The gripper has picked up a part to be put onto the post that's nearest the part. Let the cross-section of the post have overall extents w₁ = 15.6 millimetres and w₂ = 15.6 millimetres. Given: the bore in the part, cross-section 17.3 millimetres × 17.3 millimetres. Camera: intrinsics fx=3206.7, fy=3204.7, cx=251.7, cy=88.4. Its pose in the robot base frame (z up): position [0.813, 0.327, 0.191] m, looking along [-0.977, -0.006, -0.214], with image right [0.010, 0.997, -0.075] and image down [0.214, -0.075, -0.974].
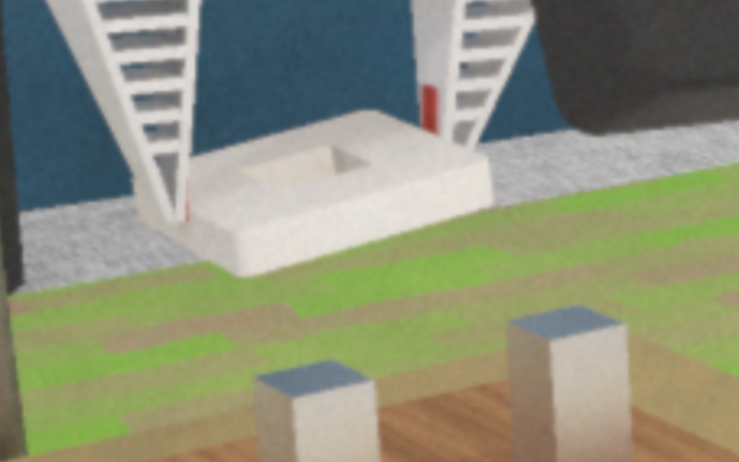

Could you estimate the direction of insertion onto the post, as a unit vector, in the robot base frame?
[0.00, 0.00, -1.00]
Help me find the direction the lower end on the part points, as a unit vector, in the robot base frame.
[-0.04, 0.09, -1.00]
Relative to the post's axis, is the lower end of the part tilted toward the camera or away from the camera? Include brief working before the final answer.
If it were straight, the part would be seen about 75° from end-on
It's seen about 73° from end-on
Its top leans 75 - 73 = 2° toward the camera, so its lower end points away from the camera
Answer: Away
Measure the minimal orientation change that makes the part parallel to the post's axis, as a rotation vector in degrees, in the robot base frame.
[-5, -2, 0]
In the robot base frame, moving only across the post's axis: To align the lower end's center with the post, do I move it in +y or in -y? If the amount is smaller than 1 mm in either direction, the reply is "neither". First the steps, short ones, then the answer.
Move right ≈ -2.1 mm, along [0.01, 1.00, 0.00]
Move away from the camera ≈ 4.4 mm, along [-1.00, 0.01, 0.00]
y: -2.1 × 1.0 + 4.4 × 0.01 = -2.1 mm
Answer: -y
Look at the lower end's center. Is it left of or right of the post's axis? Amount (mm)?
Right, 2.1 mm
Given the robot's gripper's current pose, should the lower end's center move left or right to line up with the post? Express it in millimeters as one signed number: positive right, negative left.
-2.1
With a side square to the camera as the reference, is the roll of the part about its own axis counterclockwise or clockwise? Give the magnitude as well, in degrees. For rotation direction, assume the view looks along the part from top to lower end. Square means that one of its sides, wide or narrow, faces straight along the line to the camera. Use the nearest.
Counterclockwise, 22 deg
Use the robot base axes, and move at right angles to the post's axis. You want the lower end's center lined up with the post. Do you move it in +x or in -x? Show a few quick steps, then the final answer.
Move right ≈ -2.1 mm, along [0.01, 1.00, 0.00]
Move away from the camera ≈ 4.4 mm, along [-1.00, 0.01, 0.00]
x: -2.1 × 0.01 + 4.4 × -1.0 = -4.4 mm
Answer: -x
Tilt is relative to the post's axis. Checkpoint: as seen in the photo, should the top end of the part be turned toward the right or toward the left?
right
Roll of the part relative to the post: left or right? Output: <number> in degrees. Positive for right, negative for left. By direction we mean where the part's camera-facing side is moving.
-3
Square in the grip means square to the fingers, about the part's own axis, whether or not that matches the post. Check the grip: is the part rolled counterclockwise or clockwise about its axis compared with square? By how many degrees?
Clockwise, 5 deg
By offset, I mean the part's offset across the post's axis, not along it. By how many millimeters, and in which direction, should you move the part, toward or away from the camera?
4.4 mm away from the camera
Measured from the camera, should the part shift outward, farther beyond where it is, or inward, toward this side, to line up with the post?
Outward
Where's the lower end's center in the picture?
(313, 211)
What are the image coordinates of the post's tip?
(313, 378)
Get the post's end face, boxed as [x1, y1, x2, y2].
[252, 358, 374, 398]
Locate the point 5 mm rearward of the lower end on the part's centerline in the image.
(308, 183)
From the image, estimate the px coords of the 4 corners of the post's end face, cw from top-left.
(252, 376), (332, 358), (374, 380), (292, 398)
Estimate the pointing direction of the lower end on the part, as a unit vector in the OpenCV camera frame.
[0.16, 0.95, 0.25]
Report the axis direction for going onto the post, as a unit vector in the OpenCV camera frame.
[0.07, 0.97, 0.21]
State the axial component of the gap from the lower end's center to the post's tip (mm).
30.5 mm
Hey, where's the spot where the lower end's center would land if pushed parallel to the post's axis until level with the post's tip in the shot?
(325, 385)
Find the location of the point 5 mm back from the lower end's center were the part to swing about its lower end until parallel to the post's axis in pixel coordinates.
(310, 183)
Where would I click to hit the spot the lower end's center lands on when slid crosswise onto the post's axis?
(300, 206)
